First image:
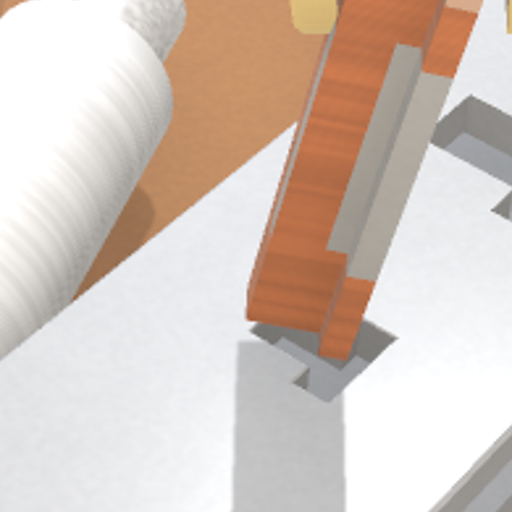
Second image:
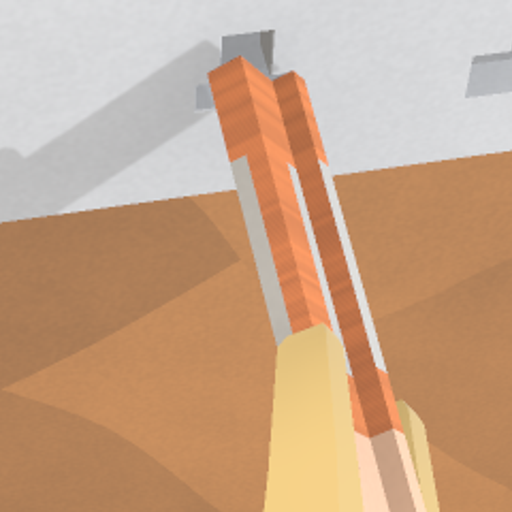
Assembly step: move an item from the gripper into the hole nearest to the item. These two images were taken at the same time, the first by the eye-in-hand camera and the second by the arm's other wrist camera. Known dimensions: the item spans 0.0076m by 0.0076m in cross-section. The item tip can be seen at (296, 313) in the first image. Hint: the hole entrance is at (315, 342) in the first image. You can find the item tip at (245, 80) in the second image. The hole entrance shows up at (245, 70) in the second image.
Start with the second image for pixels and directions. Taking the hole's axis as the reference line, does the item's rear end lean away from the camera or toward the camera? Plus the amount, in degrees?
10 deg away

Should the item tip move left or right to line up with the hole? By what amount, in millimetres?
0.3 mm right

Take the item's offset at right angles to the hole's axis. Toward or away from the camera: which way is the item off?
Toward the camera

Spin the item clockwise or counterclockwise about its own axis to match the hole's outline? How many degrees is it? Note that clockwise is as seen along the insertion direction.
35 deg clockwise

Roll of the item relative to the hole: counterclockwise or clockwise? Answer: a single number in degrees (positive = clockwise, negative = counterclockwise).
-35

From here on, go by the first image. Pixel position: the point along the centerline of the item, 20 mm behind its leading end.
(361, 123)

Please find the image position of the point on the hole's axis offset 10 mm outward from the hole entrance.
(325, 243)

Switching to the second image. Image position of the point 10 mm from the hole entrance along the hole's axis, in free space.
(270, 155)

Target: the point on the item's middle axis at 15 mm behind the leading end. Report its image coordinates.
(285, 229)

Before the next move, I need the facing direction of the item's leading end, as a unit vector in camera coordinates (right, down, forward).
[-0.22, -0.90, 0.38]

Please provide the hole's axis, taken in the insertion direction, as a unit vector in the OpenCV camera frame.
[-0.21, -0.82, 0.53]

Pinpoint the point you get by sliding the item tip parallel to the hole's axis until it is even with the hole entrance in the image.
(239, 59)

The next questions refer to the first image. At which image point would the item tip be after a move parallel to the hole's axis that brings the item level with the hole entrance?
(294, 337)

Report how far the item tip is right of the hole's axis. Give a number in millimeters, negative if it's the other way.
-1.6

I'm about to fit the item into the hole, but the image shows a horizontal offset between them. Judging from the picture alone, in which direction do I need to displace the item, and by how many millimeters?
Right, 1.6 mm.

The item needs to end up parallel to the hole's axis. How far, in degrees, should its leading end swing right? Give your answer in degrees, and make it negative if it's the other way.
9

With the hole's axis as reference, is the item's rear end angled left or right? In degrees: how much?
9 deg right
